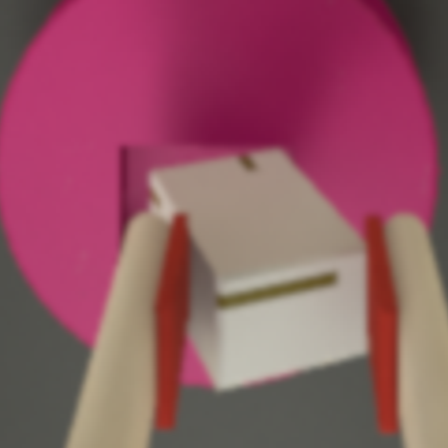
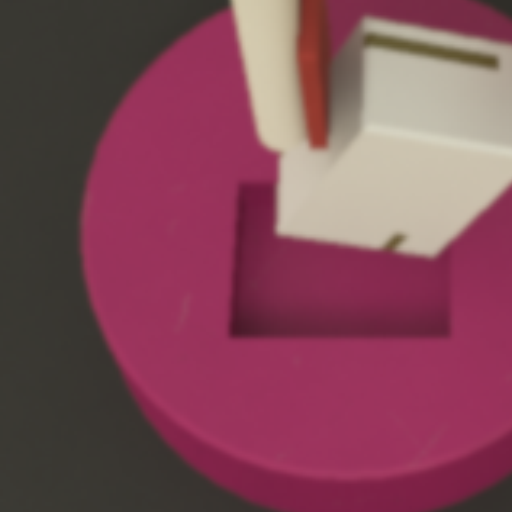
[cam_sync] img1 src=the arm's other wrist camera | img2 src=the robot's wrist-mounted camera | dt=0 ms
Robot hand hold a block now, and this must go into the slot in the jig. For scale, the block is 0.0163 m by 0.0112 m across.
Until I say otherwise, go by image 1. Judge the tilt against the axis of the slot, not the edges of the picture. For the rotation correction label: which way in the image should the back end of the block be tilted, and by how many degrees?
Left, 22°
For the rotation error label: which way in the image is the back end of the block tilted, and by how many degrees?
Right, 22°
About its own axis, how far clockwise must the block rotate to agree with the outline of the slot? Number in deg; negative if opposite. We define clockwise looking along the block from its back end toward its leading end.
1
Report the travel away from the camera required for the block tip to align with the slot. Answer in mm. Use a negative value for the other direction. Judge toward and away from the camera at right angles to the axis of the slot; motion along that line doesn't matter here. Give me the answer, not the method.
4.4
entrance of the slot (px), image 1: (206, 213)
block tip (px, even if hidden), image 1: (215, 204)
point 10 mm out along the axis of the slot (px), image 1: (200, 254)
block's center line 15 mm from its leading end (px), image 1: (259, 266)
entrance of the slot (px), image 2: (342, 258)
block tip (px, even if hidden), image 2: (355, 194)
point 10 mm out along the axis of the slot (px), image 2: (337, 218)
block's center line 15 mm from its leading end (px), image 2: (410, 133)
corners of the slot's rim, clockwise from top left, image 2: (238, 181), (451, 181), (451, 338), (228, 338)
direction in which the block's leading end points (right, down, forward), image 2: [-0.37, 0.46, 0.81]
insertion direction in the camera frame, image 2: [0.00, 0.50, 0.87]
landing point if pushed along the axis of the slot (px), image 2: (358, 219)
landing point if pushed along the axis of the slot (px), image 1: (218, 180)
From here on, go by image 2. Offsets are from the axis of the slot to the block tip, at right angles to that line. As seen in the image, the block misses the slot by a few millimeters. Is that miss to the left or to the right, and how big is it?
To the right, 2.0 mm
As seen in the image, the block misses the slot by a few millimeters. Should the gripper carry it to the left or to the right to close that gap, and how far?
To the left, 2.0 mm
